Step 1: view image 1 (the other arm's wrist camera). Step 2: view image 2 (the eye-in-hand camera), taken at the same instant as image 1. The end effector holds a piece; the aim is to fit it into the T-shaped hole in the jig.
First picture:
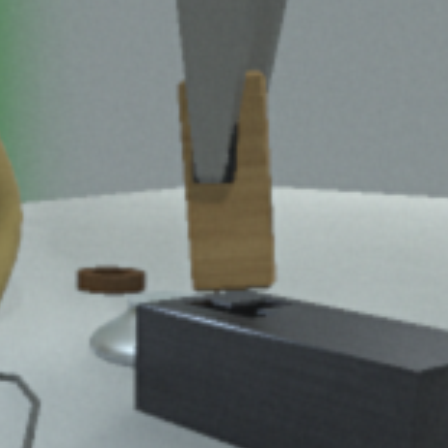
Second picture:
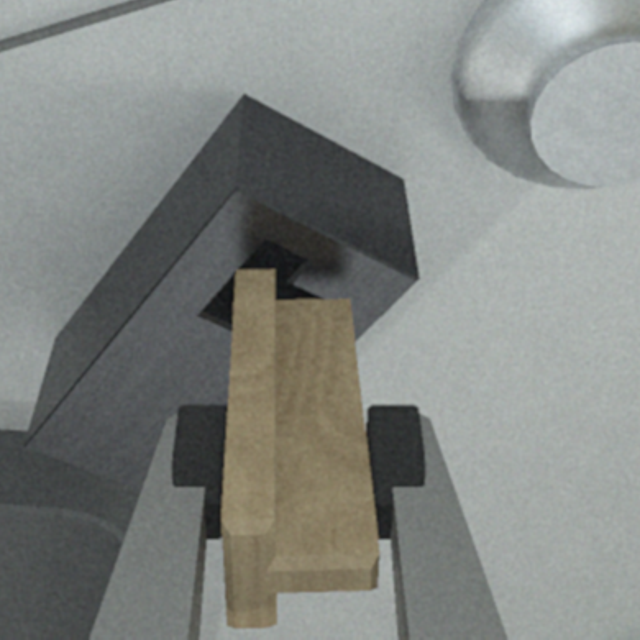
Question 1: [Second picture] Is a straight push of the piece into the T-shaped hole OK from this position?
No. Tilt the piece's tail end 7.1 degrees away from the camera, pivoting on its leading end. Twist it 33.7 degrees clockwise, as seen from its tail end. Shift the piece 1.7 mm left and 3.1 mm away from the camera. Then push it straight in.
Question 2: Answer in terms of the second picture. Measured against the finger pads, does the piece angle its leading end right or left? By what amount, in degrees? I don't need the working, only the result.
left, 1.5 degrees
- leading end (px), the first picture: (239, 286)
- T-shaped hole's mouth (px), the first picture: (249, 305)
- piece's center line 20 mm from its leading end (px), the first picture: (234, 200)
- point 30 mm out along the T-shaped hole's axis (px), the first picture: (257, 175)
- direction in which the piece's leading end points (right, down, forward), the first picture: [0.09, 0.96, 0.27]
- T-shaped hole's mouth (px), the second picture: (284, 303)
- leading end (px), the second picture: (293, 310)
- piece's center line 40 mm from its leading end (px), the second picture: (300, 526)
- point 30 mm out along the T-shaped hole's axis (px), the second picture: (281, 463)
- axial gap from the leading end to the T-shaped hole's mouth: 4.2 mm
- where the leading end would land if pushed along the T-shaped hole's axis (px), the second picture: (293, 291)
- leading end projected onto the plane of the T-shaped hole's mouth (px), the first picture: (238, 303)
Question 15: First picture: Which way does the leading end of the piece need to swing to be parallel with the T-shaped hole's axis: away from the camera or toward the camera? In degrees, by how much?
away, 2.7 degrees
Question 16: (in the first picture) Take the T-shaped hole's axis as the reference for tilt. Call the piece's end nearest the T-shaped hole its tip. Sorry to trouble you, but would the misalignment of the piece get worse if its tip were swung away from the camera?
No
